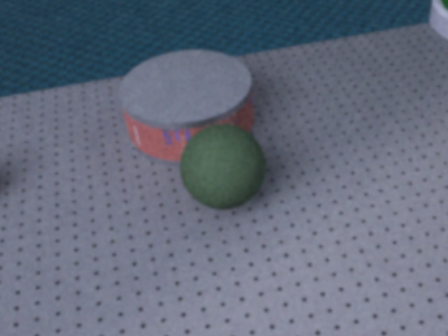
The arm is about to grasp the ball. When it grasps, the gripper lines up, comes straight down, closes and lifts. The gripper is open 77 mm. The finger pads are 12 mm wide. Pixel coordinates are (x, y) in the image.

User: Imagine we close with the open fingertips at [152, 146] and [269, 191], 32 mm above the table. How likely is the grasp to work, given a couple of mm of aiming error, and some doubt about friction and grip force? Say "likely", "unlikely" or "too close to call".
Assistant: too close to call
